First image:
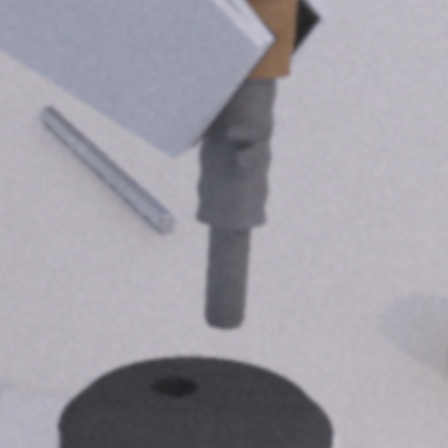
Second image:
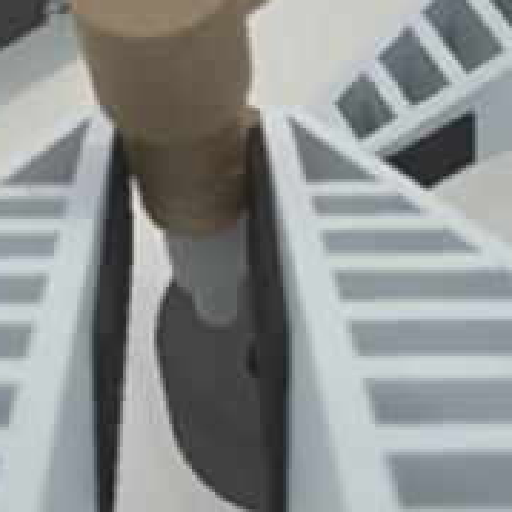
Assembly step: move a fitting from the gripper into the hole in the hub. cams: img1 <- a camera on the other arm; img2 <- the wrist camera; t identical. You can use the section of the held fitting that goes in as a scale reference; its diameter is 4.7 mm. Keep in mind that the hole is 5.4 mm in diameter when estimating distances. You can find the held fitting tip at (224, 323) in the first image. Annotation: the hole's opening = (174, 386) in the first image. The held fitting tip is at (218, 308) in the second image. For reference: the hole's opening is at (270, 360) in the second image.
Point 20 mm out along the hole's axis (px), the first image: (178, 214)
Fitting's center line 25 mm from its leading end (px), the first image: (239, 94)
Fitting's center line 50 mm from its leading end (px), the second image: (167, 49)
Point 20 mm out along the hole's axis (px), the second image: (269, 284)
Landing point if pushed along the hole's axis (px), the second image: (221, 332)
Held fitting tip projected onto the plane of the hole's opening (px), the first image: (221, 376)
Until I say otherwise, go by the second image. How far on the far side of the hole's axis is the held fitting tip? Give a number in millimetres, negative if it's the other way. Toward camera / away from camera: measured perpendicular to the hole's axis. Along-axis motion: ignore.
4
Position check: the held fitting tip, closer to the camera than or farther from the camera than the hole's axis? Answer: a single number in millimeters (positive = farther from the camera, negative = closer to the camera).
4
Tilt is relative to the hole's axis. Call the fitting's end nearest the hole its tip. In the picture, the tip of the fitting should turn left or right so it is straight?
left
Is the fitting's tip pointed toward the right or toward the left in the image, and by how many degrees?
Toward the right, 2°
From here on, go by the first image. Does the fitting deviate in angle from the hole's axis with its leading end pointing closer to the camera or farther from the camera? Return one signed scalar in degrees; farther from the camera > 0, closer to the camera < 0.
-2
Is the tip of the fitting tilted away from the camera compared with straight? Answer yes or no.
no
